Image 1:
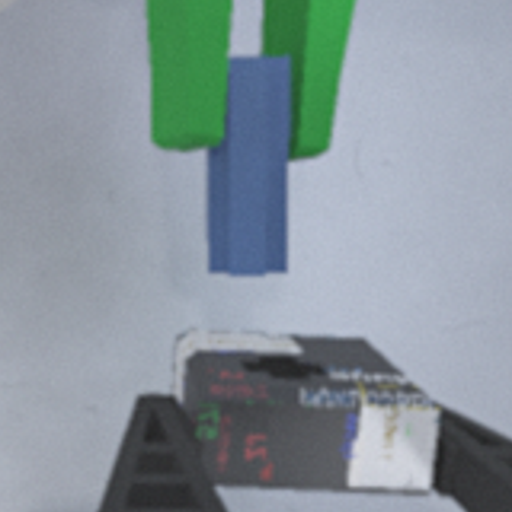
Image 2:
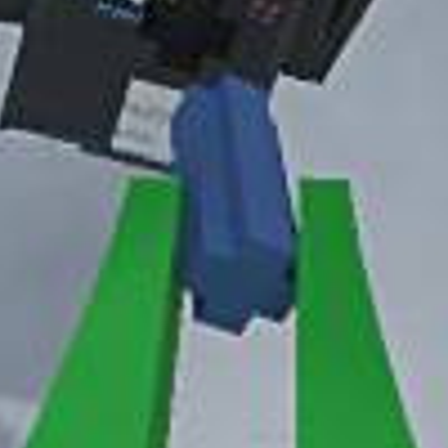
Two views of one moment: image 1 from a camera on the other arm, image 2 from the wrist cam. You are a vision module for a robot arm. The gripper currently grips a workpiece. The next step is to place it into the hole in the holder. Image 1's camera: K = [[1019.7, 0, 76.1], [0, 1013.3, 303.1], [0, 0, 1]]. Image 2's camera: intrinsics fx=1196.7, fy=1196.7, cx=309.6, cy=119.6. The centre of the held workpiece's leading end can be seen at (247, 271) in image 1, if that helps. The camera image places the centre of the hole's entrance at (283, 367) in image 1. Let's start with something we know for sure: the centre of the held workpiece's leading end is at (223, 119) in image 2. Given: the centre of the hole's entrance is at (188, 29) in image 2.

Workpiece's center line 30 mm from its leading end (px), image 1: (247, 82)
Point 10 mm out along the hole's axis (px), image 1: (289, 306)
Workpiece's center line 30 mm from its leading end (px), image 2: (241, 267)
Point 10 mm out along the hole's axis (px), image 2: (187, 59)
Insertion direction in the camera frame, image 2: [-0.09, -0.46, 0.89]
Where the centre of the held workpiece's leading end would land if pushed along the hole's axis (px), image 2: (220, 72)
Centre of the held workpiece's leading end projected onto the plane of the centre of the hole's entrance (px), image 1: (239, 357)
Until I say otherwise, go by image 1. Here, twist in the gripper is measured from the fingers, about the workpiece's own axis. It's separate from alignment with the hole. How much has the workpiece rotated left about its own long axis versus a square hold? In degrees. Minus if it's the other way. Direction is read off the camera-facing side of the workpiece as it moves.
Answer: 30
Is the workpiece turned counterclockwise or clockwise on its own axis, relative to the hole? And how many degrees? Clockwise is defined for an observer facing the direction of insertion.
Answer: Clockwise, 10°
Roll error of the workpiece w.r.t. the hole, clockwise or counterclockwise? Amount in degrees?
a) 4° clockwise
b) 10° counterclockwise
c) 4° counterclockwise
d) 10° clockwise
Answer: d
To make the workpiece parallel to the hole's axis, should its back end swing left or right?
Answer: Right
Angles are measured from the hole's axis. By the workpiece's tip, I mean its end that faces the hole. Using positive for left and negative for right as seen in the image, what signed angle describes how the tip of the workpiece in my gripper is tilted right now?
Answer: -5°
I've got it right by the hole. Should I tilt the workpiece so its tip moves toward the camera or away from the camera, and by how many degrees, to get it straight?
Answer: Tip away from the camera, 4°
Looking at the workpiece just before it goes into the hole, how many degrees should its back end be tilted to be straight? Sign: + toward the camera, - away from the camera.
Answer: +4°
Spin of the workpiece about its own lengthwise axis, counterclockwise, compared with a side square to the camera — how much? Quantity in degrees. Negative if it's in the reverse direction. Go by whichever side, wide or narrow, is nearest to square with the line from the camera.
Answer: 0
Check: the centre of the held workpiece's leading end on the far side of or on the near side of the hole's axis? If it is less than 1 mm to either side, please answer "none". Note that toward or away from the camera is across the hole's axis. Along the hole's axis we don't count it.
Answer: Far side
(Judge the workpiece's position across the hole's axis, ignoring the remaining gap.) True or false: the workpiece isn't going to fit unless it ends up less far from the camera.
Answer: True
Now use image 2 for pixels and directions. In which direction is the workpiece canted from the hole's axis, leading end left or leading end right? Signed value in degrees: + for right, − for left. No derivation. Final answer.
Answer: -2
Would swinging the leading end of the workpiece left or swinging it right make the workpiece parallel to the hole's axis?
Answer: Right
